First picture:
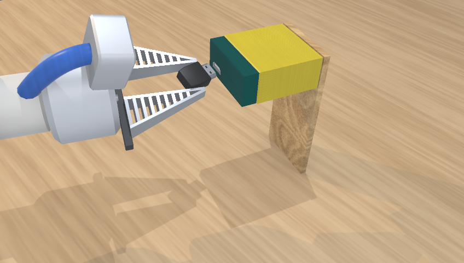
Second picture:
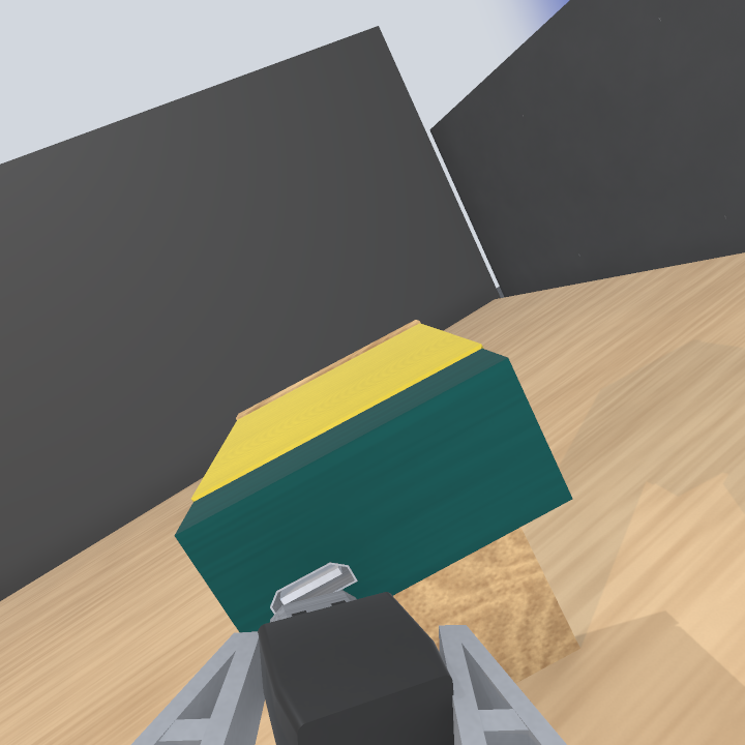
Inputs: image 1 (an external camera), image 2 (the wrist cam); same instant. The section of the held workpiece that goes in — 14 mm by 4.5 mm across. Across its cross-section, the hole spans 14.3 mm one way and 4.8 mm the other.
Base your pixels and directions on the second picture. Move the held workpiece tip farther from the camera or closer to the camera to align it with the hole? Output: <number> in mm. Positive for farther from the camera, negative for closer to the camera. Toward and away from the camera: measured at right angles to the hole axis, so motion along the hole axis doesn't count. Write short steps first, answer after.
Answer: The second picture: leading end at (313, 610), hole at (311, 589)
The first picture: leading end at (211, 69), hole at (216, 67)
Let g be the gap along the axis, d the offset away from the second picture's camera, and s the offset to the right in the second picture
s ≈ 0.5 mm
In the second picture it looks 3.1 mm out along the axis: 0.55 g + 0.84 d = 3.1
In the first picture it looks 4.5 mm out along the axis: 0.93 g + 0.33 d - 0.16 s = 4.5
Solving: g = 4.7 mm, d = 0.6 mm
Answer: -0.6
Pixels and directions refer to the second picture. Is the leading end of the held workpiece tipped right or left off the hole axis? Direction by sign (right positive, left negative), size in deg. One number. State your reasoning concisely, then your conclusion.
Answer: Leading end at (313, 610)
20 mm back along its center line: (354, 686)
If it were straight, that would be at (313, 717)
The difference has a component of 40.9 px right
At about 8.32 px/mm, that's 40.9 / 8.32 = 4.9 mm
Its rear end leans asin(4.9 / 20) = 14° that way, so its leading end points left
Answer: -14
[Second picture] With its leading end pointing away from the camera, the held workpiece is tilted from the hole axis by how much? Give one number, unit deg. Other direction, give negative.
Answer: +9
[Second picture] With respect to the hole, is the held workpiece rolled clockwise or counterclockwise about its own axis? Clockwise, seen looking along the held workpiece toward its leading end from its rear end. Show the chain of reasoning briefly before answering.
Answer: Across its leading end, its midline runs from (269, 622) to (355, 599)
Matched to the hole, that would run from (275, 639) to (350, 583)
So it's rolled about 25° clockwise
Answer: Clockwise
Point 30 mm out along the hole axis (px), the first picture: (182, 75)
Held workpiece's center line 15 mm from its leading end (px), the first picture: (197, 75)
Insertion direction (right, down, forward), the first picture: [0.89, -0.25, 0.37]
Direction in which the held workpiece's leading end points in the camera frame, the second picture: [-0.35, -0.02, 0.94]
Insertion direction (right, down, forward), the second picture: [-0.11, -0.18, 0.98]
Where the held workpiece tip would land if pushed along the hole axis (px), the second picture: (313, 592)
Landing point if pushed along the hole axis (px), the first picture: (216, 68)
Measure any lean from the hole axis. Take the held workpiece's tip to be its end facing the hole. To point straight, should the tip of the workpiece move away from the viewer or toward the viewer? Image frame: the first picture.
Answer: toward
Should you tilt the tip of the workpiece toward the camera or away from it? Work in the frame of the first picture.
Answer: toward
